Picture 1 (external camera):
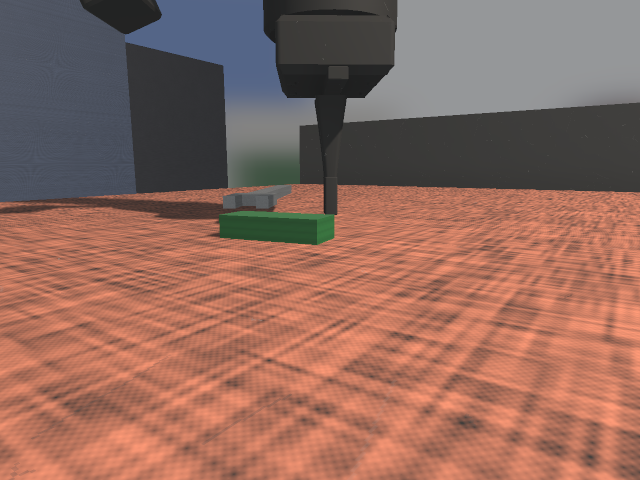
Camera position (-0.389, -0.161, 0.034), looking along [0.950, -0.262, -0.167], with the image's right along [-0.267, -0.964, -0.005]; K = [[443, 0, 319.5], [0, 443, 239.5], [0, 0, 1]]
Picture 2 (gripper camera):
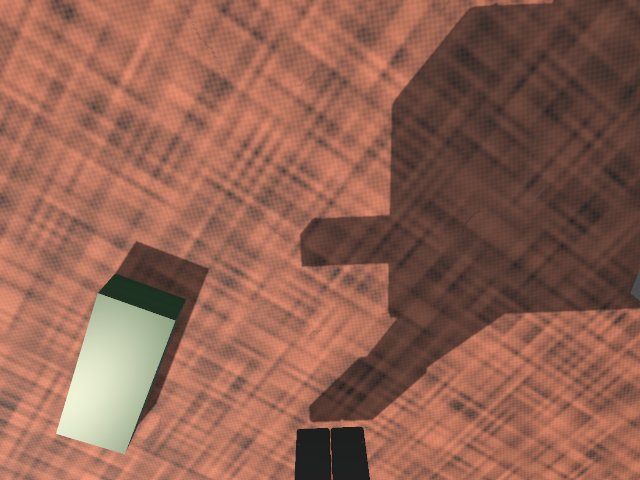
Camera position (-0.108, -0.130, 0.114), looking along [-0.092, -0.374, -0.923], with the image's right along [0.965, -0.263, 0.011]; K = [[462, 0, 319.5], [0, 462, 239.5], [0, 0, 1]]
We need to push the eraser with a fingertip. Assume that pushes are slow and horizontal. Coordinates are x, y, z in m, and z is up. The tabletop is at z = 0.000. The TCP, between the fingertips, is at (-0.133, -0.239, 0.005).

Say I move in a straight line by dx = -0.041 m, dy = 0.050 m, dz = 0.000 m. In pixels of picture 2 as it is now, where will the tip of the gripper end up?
(142, 335)

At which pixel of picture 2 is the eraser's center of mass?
(120, 367)

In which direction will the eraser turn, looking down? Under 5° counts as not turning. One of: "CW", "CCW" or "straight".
CCW

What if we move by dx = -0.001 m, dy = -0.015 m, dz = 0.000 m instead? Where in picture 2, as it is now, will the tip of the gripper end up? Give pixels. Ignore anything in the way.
(338, 469)
